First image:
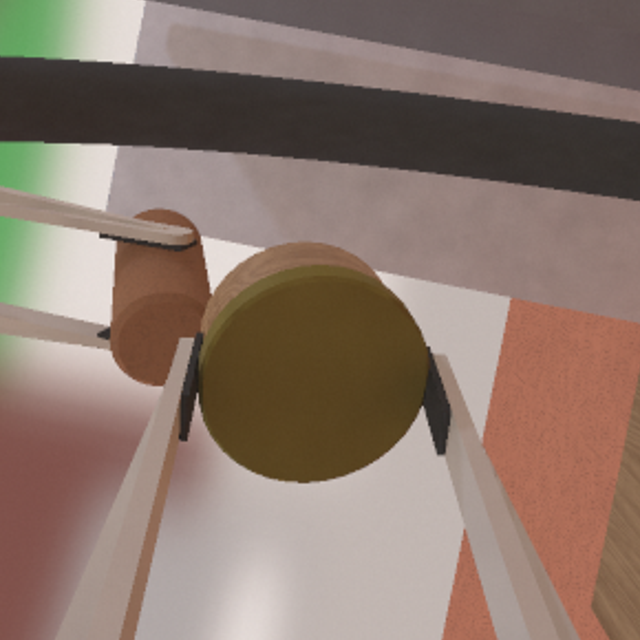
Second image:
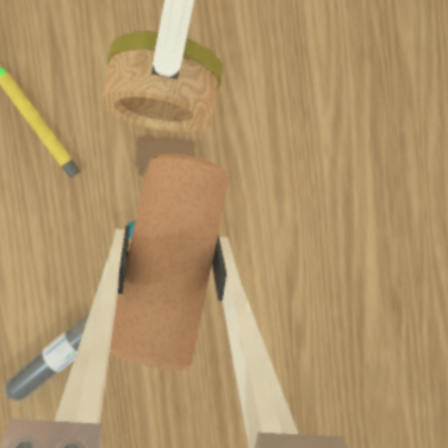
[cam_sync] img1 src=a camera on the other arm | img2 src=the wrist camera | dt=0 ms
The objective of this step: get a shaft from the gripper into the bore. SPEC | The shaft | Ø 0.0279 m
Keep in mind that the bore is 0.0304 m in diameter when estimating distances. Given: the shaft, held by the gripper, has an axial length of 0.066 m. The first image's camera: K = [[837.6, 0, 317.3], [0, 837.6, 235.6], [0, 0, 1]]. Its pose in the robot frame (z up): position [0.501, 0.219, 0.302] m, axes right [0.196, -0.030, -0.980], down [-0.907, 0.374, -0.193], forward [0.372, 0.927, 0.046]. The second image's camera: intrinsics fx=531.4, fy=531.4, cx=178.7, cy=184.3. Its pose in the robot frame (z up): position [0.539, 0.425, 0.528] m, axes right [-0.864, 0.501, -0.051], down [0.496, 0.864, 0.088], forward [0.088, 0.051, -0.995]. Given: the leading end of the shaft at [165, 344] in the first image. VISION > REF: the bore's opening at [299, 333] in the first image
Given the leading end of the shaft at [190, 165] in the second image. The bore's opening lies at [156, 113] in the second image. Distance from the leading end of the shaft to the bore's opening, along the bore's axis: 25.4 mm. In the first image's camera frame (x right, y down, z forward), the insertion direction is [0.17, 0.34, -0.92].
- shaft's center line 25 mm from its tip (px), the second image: [174, 236]
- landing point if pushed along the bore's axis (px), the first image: [165, 395]

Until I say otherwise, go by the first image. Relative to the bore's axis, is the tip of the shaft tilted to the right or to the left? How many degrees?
1° right

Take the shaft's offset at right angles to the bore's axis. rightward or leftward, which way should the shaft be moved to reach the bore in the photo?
rightward

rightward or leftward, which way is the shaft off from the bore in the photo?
leftward

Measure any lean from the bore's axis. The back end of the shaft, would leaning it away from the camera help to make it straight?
Yes

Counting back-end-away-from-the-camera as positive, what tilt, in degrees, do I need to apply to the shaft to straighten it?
2 degrees
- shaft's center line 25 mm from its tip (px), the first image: [162, 301]

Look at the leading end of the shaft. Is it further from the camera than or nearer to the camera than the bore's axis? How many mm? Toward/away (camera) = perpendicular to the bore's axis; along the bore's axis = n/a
9.5 mm further

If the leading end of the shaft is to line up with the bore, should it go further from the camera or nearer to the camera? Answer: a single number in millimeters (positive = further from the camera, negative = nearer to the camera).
-9.5
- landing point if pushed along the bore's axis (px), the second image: [202, 96]
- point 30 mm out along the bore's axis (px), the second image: [141, 184]

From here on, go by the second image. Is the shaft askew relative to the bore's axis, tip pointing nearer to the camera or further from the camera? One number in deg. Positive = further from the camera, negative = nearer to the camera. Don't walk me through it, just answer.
+1

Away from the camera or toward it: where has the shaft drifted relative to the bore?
Toward it

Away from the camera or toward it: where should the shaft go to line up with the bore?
Away from it
